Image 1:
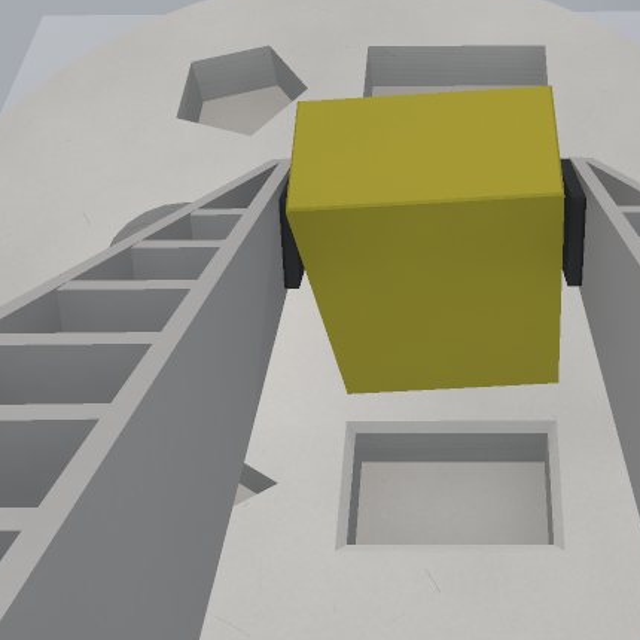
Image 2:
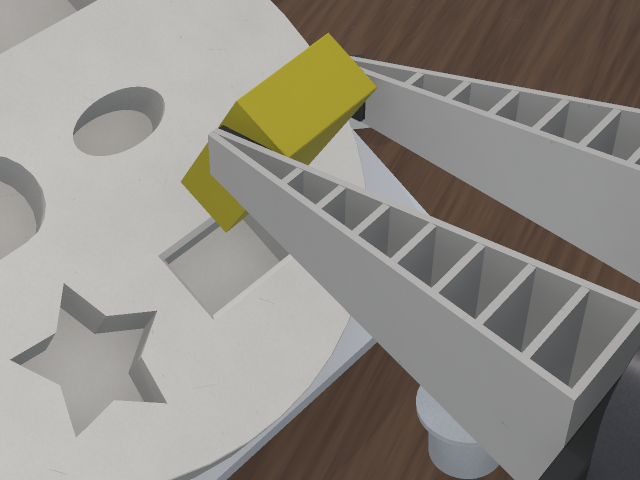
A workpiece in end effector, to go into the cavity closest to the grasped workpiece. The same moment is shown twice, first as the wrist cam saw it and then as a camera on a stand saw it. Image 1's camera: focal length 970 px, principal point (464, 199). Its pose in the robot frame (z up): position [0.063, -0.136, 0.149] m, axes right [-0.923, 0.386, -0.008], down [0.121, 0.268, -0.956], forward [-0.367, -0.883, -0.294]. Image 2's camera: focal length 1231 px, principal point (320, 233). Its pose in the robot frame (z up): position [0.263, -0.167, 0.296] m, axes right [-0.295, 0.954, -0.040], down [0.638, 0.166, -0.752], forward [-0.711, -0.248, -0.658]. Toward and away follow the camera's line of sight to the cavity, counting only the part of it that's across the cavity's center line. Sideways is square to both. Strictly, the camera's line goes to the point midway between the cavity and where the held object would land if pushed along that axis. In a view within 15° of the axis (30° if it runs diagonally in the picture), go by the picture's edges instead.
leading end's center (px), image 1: (451, 339)
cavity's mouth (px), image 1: (450, 483)
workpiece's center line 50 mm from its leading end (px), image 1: (424, 148)
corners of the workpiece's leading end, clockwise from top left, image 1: (353, 297), (549, 286), (558, 383), (347, 395)
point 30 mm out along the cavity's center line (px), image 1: (446, 407)
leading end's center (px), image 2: (245, 174)
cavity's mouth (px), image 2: (234, 251)
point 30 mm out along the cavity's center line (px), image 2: (267, 209)
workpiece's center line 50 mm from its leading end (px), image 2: (308, 94)
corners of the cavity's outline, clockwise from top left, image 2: (166, 257), (252, 193), (298, 245), (214, 313)
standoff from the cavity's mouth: 32 mm
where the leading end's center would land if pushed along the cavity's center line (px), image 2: (211, 221)
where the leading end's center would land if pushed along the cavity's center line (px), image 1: (455, 426)

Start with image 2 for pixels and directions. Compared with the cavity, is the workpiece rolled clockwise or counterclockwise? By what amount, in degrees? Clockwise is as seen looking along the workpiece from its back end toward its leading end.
counterclockwise, 1.7°

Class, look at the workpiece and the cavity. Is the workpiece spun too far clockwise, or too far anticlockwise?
anticlockwise

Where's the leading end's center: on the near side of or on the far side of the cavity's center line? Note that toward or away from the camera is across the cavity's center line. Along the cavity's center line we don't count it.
far side

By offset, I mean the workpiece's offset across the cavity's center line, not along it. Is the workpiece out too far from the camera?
Yes

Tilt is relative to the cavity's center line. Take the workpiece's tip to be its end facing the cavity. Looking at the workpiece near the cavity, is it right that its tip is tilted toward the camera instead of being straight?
No

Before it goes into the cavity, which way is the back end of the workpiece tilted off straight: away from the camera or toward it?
The back end is tilted 3.2° toward the camera.
